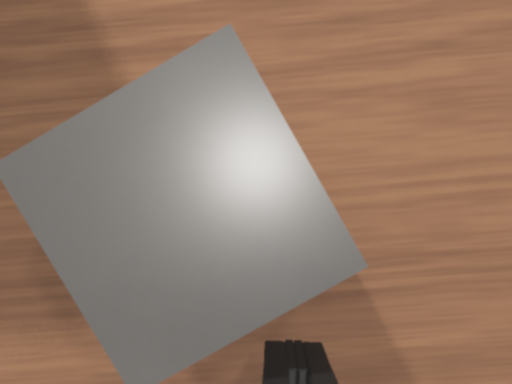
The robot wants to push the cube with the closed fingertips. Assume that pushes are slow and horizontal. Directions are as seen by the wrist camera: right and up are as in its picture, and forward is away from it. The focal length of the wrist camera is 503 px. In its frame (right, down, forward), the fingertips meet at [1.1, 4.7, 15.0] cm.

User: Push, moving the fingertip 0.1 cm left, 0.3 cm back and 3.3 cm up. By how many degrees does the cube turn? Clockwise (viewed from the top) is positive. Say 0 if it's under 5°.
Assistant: -17
